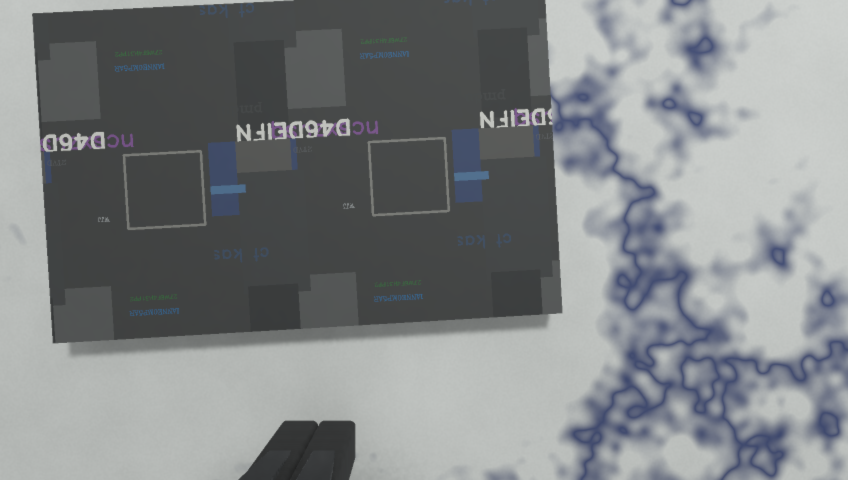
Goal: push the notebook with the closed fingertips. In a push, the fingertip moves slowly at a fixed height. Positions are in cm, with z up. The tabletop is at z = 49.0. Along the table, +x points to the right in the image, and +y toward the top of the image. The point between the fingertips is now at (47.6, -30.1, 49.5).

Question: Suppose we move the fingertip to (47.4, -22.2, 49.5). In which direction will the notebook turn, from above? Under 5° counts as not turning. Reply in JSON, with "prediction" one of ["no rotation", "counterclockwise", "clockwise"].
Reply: {"prediction": "no rotation"}
